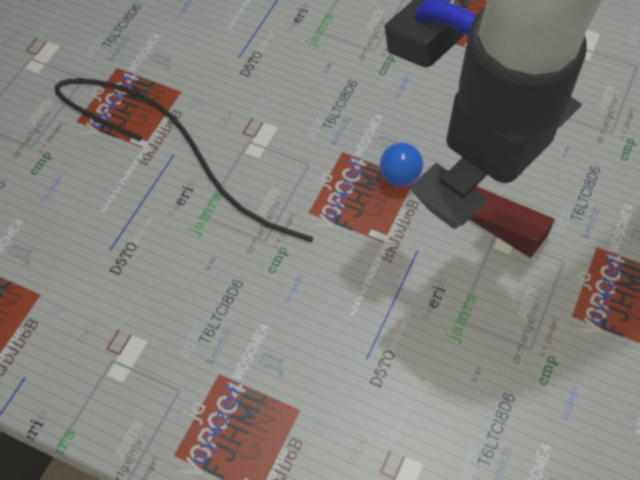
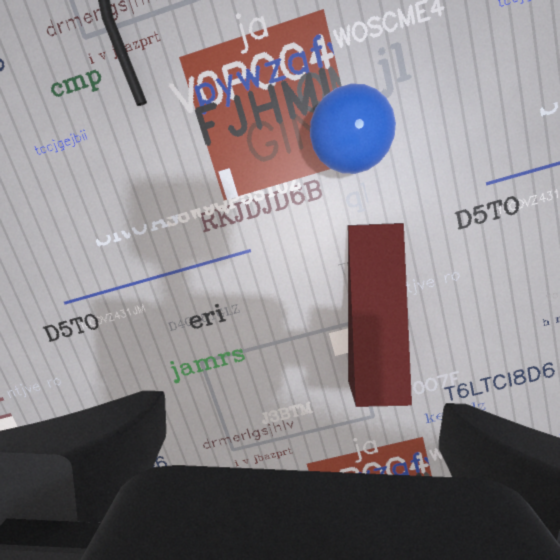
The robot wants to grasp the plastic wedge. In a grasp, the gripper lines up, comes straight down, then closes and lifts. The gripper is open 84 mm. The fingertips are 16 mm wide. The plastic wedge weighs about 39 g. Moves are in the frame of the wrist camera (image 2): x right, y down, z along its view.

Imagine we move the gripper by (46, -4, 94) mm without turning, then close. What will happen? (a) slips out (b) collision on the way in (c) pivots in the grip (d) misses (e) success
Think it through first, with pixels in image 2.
Open fingertips: (300, 346) and (454, 352)
Their height above the table: 14 mm
Way in: clear.
The fingers overlap it by 10 mm from their tips.
Width at the pads: 30 mm
Once gripped, the pads press on it head-on.
Weight: about 39 g
Center of mass: (377, 333), 8 mm horizontally from the middle of where it's gripped
The pads can hold that.
Answer: e

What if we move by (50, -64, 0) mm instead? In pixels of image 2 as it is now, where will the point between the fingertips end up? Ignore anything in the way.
(465, 208)

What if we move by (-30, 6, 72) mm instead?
(233, 379)
